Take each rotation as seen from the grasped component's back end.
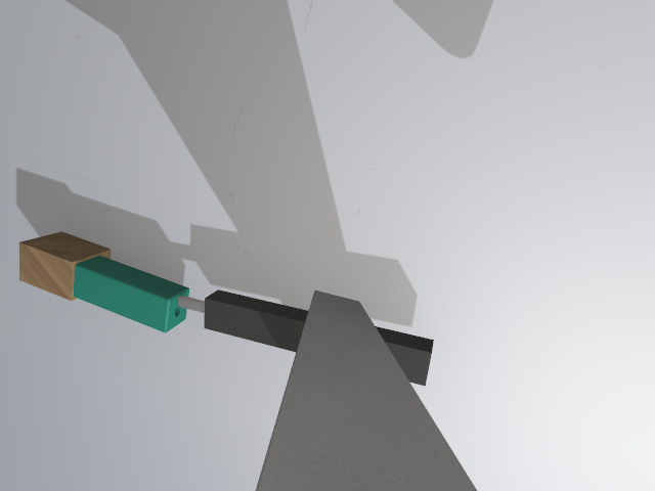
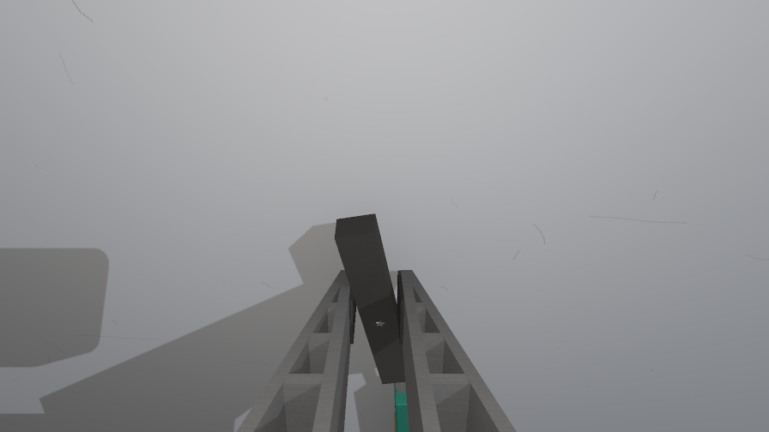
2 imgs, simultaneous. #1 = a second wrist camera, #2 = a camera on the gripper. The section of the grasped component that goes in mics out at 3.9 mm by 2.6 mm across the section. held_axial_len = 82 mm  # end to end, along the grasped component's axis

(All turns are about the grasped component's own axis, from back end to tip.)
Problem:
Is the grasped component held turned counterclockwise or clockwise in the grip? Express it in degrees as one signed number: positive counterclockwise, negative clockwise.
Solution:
0
